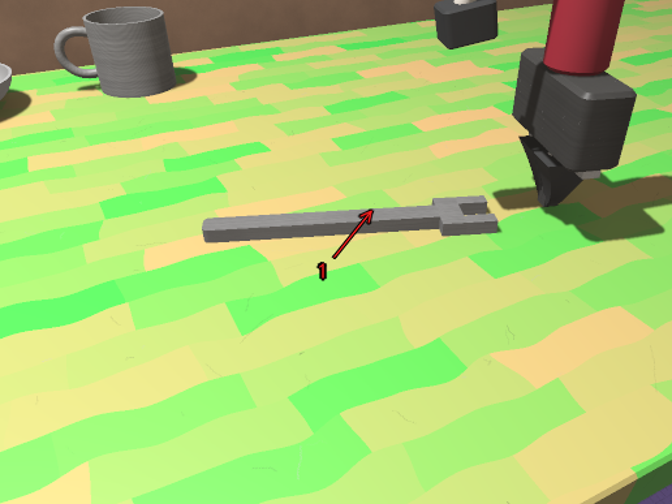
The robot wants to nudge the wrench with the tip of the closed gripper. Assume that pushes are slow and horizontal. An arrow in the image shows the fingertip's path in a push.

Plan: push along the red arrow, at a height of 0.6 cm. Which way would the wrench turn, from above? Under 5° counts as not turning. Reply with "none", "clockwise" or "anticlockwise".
none
